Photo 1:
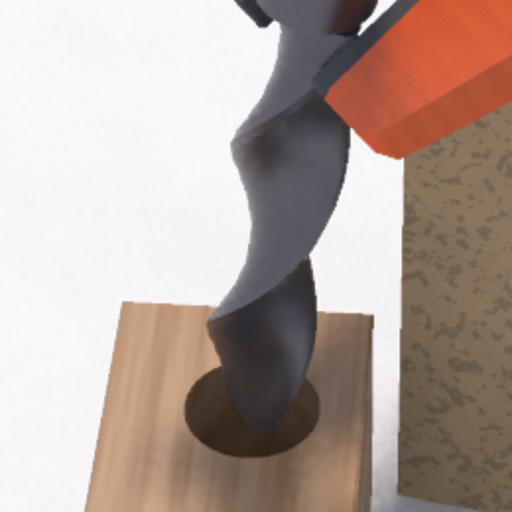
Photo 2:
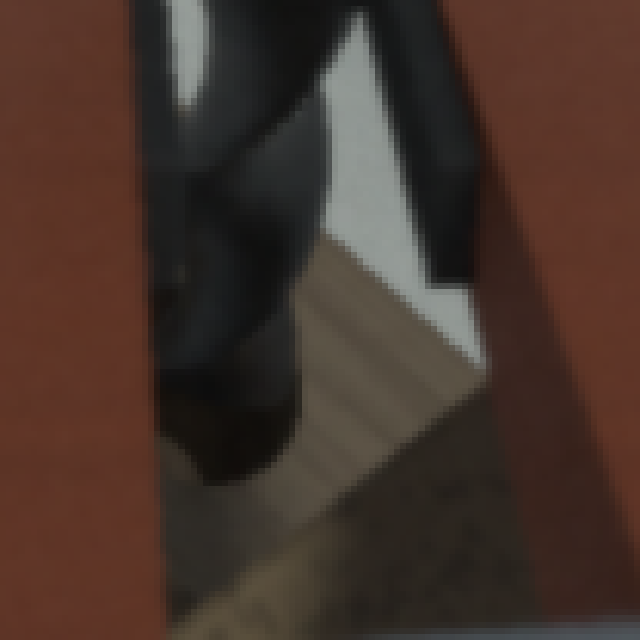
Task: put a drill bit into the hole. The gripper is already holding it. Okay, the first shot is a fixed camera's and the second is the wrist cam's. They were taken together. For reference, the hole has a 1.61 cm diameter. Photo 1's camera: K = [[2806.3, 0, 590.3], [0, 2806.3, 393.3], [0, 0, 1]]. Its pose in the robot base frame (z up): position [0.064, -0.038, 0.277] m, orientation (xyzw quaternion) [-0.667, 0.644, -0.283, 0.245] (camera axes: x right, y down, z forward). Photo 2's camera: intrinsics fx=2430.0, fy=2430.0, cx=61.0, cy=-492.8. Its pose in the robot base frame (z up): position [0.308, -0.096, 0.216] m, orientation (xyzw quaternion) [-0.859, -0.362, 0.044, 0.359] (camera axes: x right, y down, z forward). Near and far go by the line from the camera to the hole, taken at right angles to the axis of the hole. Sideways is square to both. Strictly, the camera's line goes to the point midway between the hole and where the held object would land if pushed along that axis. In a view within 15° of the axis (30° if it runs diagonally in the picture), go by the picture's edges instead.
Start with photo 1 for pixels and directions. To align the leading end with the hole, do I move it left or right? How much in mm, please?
0 mm
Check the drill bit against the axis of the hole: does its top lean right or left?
right
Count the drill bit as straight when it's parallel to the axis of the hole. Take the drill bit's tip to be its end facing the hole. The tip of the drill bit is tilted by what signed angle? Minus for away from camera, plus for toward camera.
-9°
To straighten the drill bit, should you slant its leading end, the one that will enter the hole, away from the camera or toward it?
toward
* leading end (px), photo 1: [251, 389]
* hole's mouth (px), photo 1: [252, 408]
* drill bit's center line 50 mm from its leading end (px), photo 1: [295, 111]
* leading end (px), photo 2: [212, 366]
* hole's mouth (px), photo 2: [202, 381]
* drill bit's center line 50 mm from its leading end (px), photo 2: [251, 53]
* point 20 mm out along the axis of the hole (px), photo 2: [265, 274]
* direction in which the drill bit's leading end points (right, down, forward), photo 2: [0.00, 0.65, 0.76]
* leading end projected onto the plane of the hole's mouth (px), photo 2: [203, 381]
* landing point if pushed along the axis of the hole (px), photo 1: [252, 407]
